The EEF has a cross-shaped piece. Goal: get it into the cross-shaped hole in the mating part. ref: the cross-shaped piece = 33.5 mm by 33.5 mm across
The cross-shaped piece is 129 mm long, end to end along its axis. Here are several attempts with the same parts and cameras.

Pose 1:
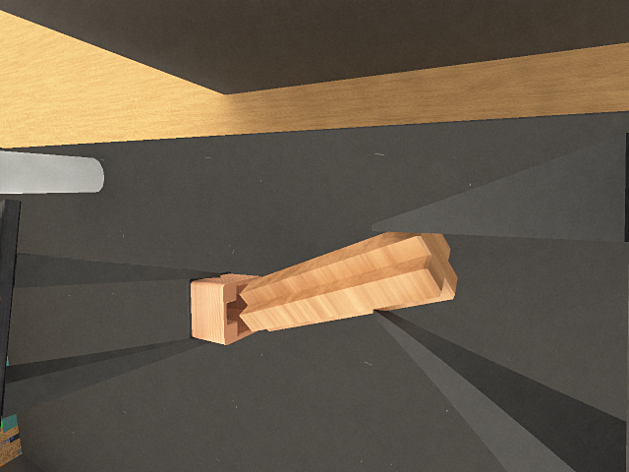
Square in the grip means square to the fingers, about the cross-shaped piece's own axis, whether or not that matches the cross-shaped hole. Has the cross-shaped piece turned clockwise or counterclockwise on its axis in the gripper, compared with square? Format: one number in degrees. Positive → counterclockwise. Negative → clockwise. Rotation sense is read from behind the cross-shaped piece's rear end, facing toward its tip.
+31
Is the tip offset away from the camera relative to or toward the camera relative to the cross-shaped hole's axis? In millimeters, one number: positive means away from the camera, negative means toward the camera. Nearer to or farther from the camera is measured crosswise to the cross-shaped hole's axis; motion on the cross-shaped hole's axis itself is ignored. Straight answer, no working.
-3.2
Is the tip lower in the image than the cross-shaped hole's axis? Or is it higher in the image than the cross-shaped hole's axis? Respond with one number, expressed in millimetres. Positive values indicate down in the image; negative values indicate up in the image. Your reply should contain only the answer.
-2.7
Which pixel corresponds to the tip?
[259, 306]

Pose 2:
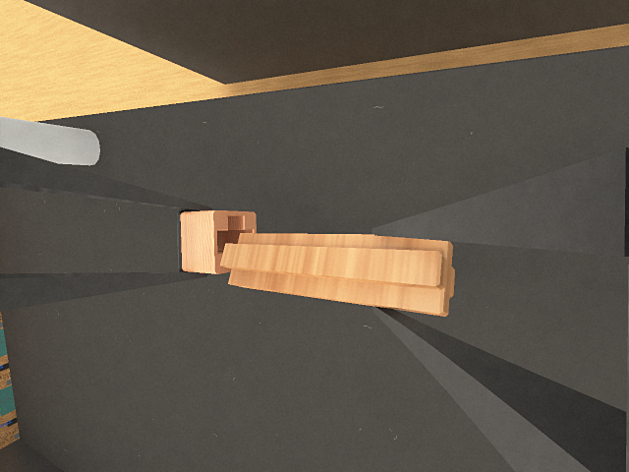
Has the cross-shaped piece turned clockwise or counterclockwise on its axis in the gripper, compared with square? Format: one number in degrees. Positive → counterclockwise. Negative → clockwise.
-19
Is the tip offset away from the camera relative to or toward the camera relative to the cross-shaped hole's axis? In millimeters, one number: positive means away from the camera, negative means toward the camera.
-4.3
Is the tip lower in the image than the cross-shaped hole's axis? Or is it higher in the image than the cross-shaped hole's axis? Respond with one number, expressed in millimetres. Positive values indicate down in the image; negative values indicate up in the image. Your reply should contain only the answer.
+13.1
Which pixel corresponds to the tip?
[240, 260]

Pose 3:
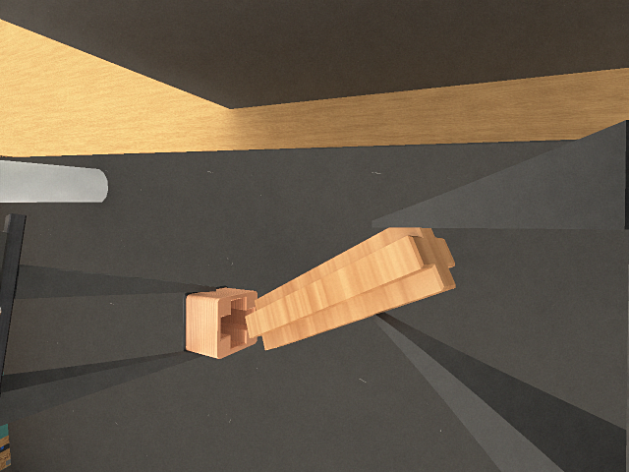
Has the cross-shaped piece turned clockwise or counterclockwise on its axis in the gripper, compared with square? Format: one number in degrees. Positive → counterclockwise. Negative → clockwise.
-5
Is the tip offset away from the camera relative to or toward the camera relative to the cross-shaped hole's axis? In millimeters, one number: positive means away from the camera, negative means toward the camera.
-1.4
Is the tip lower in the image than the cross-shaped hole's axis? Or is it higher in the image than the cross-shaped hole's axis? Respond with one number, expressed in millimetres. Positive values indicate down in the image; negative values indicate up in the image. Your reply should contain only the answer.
-2.7
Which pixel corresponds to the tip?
[267, 323]

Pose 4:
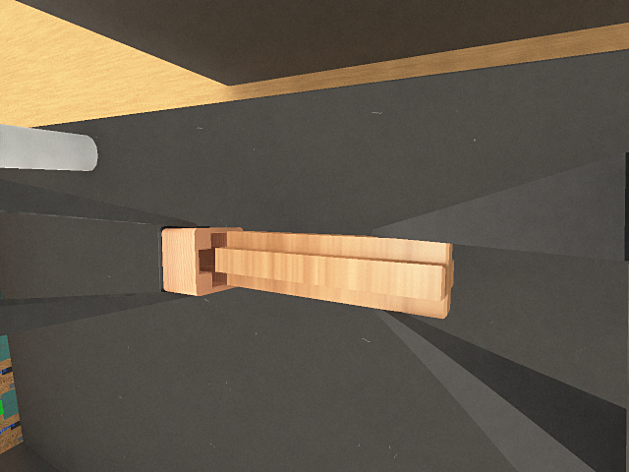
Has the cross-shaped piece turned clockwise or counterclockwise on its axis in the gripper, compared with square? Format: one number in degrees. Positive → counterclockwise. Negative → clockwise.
0
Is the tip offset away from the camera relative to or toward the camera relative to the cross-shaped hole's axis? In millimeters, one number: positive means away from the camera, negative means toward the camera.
+2.4
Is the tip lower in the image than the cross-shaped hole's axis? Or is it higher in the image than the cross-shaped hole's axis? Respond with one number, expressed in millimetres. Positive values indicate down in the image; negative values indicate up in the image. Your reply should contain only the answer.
-1.8
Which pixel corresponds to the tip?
[233, 257]

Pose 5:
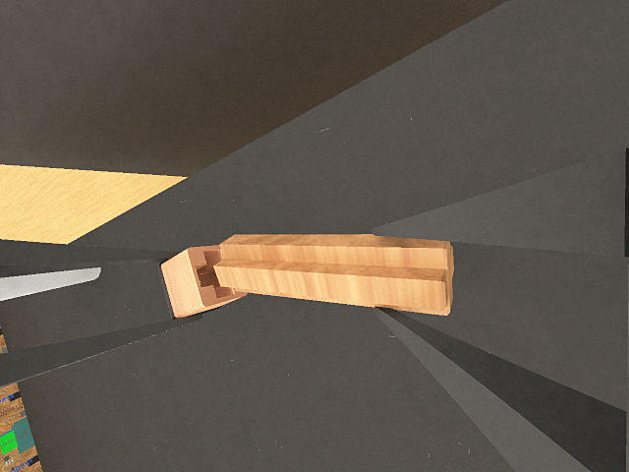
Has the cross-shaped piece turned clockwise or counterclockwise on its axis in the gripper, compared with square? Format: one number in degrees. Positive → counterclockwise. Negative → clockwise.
+22
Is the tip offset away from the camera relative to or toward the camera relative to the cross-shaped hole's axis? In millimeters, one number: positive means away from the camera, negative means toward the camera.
-8.0
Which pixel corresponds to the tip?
[233, 262]
